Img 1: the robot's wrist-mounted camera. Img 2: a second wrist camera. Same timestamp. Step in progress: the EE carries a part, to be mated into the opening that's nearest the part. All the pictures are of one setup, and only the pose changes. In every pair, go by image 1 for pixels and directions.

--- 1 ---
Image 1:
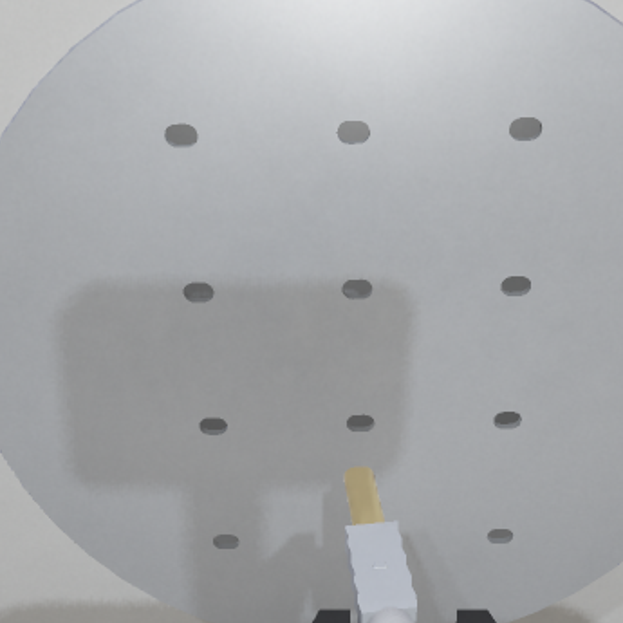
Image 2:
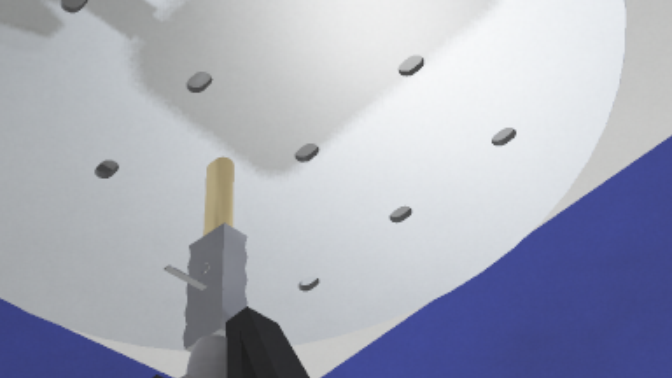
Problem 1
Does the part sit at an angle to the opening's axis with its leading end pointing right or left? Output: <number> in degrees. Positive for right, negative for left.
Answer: -7

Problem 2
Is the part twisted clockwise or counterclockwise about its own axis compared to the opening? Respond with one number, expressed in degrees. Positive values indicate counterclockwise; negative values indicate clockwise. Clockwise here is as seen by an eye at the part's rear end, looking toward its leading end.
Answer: -1

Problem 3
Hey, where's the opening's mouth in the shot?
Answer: [360, 423]

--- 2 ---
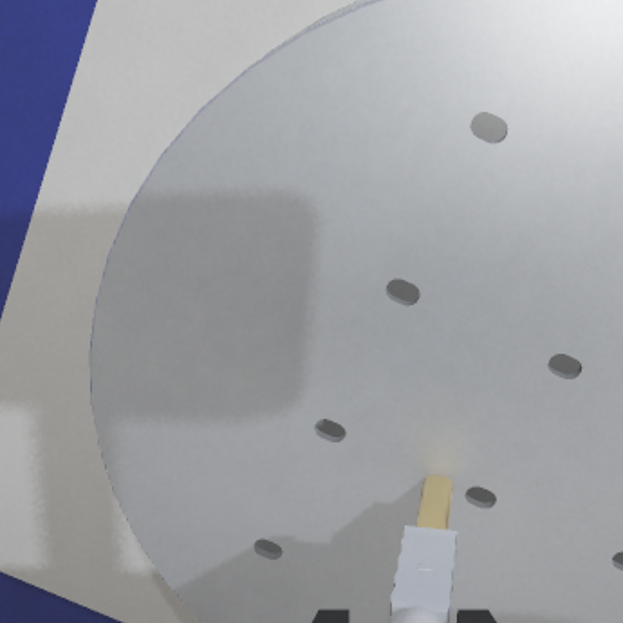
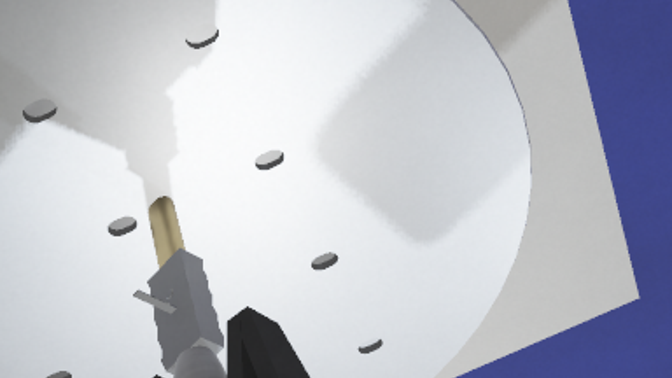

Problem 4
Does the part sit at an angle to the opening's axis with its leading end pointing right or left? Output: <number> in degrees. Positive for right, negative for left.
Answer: +3

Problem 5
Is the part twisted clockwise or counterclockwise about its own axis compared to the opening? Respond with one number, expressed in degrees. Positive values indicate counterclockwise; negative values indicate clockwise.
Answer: +24

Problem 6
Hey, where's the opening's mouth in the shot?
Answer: [480, 497]
